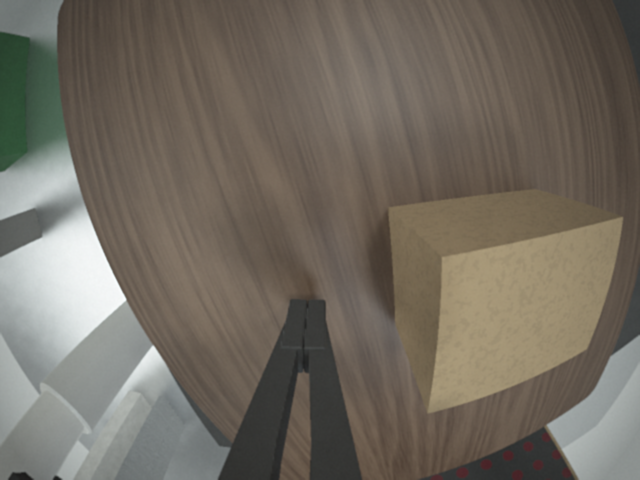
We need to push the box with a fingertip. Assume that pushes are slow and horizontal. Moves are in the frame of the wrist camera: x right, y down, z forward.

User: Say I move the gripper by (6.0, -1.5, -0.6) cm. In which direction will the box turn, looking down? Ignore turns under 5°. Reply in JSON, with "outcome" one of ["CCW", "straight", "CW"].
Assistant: {"outcome": "straight"}
